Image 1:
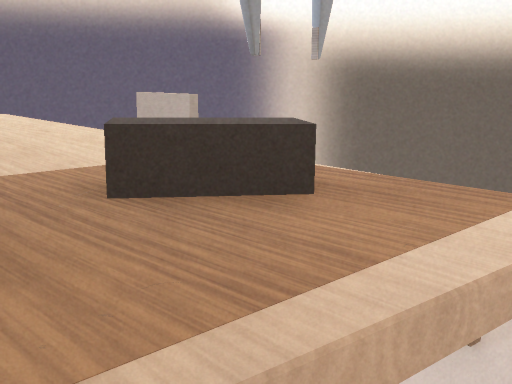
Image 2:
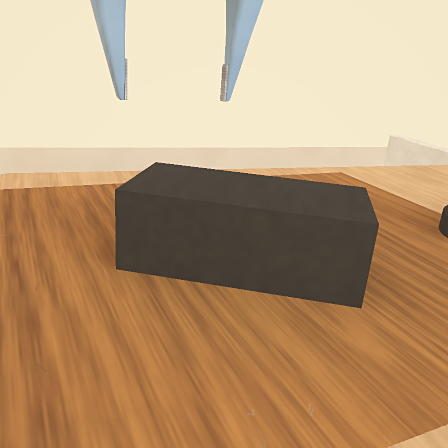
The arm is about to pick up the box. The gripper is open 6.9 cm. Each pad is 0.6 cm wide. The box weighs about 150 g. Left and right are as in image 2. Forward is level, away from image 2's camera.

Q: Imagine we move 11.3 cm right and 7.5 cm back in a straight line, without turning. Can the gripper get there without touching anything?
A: Yes
